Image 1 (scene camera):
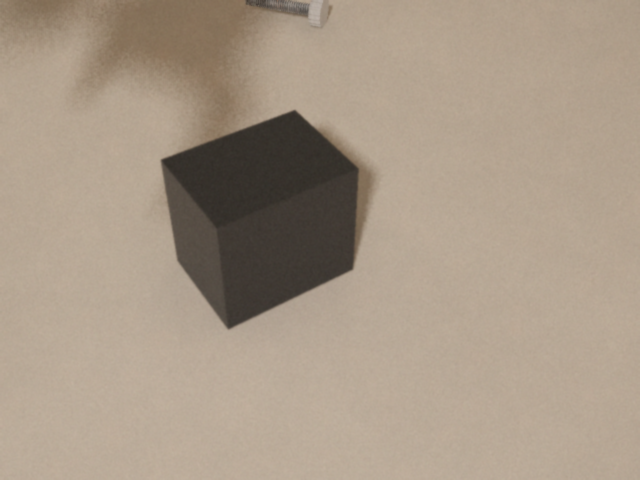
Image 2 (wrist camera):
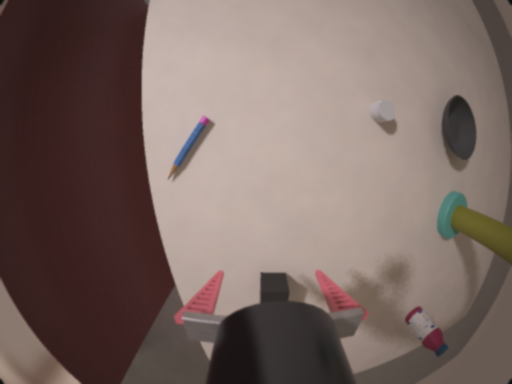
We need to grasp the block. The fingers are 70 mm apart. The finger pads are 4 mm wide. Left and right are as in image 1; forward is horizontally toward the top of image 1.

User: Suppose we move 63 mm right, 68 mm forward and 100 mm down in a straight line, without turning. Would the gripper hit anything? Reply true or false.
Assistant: false
